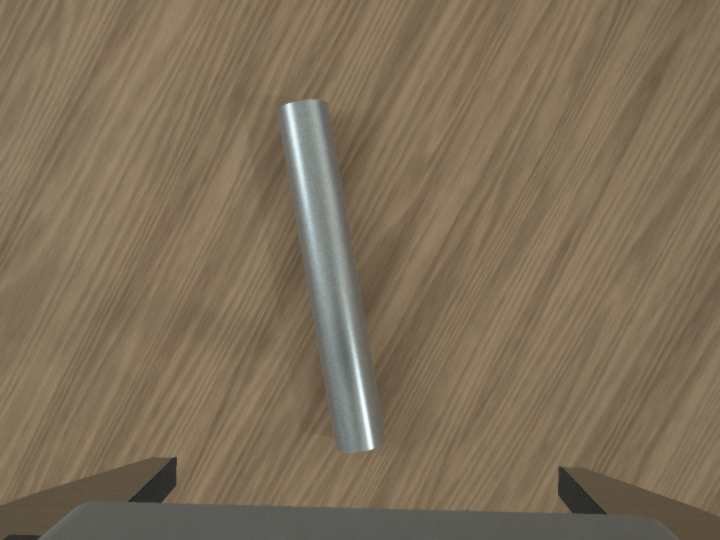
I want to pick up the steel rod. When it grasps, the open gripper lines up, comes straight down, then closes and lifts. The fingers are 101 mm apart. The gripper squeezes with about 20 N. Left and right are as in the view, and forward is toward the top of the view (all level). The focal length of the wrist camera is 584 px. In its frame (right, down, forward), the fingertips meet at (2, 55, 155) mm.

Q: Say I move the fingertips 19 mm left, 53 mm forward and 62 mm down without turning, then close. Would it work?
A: No.

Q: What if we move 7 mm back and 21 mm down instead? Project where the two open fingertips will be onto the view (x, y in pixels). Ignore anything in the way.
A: (200, 467) and (535, 476)

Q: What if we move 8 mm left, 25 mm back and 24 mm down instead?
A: (177, 521) and (505, 530)
